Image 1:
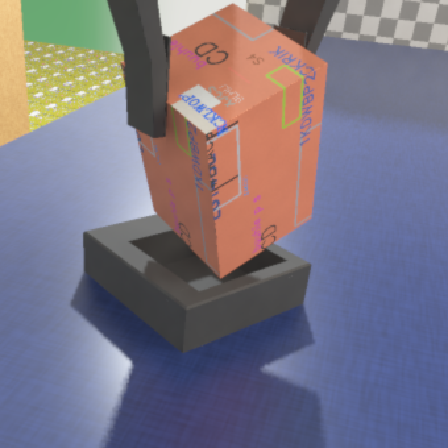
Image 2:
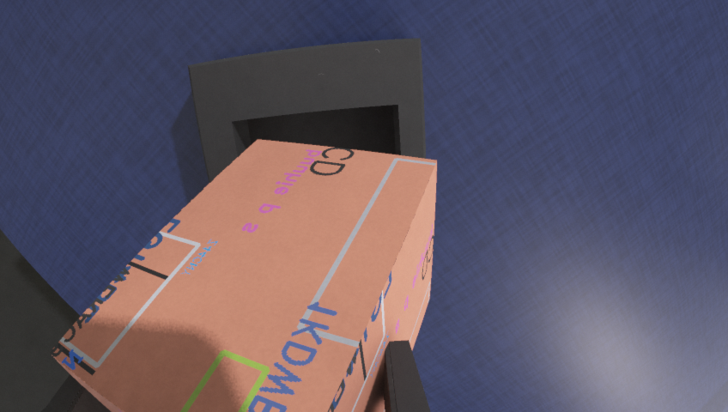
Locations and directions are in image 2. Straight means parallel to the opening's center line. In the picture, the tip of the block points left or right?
right
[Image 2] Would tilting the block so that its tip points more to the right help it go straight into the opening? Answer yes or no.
no
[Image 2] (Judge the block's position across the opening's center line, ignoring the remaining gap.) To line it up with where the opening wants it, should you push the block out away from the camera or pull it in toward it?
Pull in
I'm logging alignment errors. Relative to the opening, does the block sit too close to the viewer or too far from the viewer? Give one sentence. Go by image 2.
It sits too far from the viewer.
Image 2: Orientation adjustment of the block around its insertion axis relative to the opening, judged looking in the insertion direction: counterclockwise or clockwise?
counterclockwise
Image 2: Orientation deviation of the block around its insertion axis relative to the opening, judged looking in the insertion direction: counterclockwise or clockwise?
clockwise
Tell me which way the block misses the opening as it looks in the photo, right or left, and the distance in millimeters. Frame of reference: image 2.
Right, 9.1 millimeters
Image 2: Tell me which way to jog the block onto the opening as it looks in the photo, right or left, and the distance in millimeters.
Left, 9.1 millimeters
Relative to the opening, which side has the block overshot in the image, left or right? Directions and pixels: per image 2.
Right
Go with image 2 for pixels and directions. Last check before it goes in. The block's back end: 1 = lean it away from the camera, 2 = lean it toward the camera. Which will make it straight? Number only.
2
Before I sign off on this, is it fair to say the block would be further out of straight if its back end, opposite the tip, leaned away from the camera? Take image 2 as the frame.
Yes
